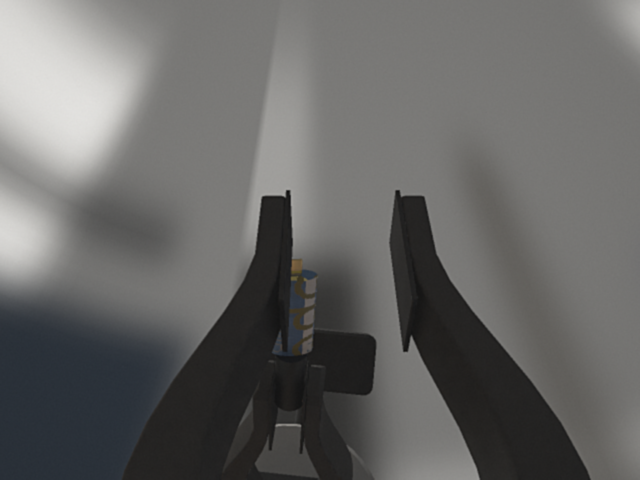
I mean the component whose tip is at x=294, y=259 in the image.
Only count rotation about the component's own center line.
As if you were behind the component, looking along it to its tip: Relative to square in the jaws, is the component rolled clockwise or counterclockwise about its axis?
clockwise

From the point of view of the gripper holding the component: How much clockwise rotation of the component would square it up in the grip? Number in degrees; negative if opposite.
-11

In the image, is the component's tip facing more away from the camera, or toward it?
toward

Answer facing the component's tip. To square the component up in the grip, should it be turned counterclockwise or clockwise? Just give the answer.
clockwise
